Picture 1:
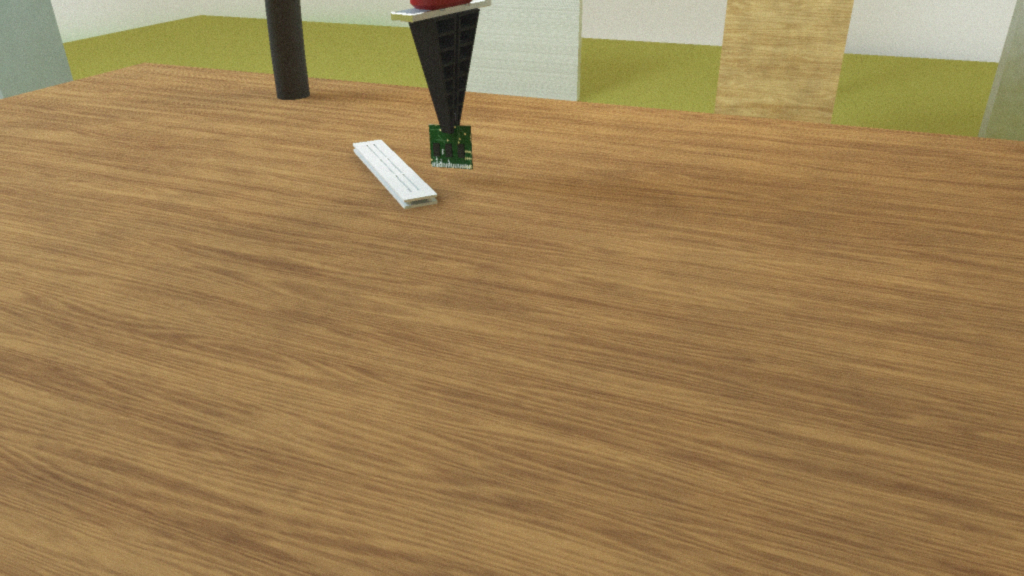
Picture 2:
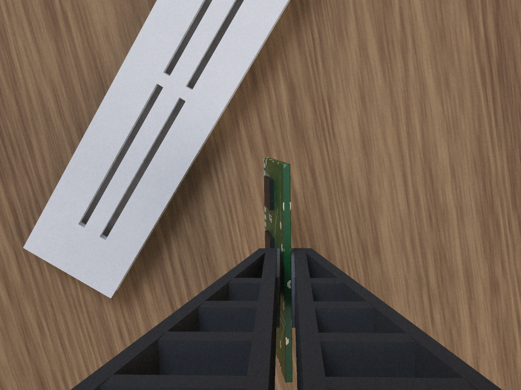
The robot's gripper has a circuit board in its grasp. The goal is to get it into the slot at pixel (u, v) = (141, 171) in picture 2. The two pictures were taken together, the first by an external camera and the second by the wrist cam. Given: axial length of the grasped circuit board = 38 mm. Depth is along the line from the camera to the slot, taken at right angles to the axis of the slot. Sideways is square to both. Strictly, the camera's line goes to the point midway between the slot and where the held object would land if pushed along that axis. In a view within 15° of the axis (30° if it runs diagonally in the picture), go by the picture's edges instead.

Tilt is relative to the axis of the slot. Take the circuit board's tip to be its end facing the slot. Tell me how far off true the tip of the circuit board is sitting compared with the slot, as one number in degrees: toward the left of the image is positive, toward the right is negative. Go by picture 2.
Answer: 3°
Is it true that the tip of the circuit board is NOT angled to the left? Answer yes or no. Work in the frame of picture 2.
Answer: no
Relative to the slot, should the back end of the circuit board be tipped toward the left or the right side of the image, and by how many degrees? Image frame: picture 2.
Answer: Toward the left side, 3 degrees
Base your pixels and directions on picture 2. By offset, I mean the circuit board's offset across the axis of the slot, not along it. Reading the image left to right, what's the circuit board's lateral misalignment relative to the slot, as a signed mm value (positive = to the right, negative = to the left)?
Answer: +40.4 mm
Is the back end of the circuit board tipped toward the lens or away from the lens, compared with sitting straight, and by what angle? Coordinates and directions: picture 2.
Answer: Toward the lens, 10°
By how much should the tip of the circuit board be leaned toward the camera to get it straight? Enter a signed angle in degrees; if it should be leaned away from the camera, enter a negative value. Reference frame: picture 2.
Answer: 10°
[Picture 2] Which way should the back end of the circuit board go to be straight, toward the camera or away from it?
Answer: Away from the camera, by 10°.
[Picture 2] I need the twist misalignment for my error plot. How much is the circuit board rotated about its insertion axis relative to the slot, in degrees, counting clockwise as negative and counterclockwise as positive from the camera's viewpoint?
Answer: 32°
